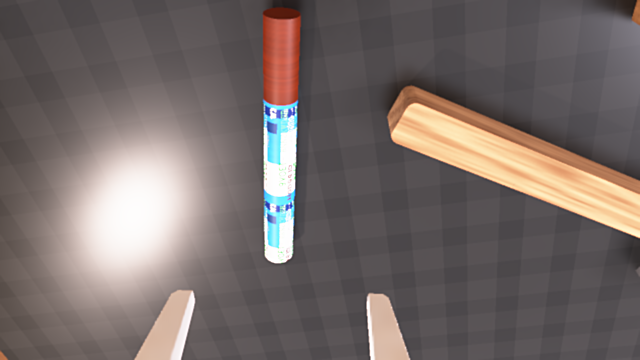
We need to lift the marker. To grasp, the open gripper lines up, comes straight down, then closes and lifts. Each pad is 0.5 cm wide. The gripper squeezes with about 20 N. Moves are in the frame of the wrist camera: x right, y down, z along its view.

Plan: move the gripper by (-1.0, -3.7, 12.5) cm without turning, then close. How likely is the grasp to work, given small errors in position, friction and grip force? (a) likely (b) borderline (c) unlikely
b
